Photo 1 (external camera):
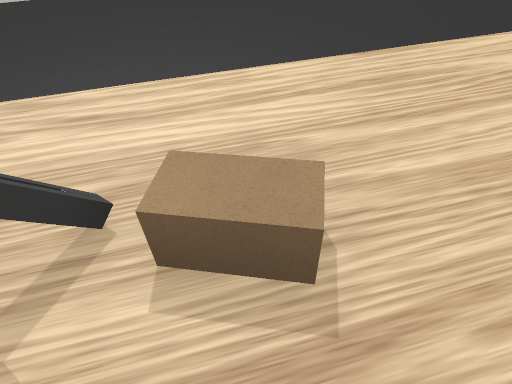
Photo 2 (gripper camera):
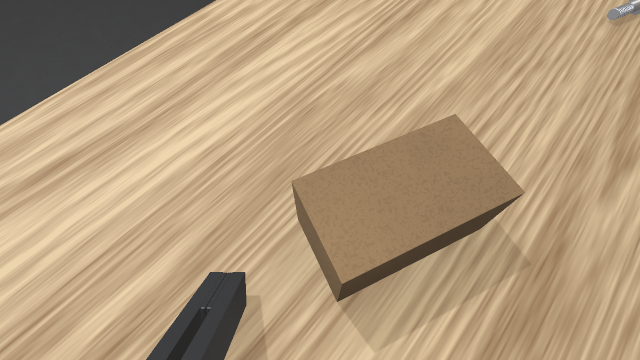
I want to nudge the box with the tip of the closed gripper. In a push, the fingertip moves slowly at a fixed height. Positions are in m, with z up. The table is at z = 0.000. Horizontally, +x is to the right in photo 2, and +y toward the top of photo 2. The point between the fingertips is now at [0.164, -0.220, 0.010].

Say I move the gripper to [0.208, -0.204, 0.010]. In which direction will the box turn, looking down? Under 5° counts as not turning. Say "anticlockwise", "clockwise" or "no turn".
no turn
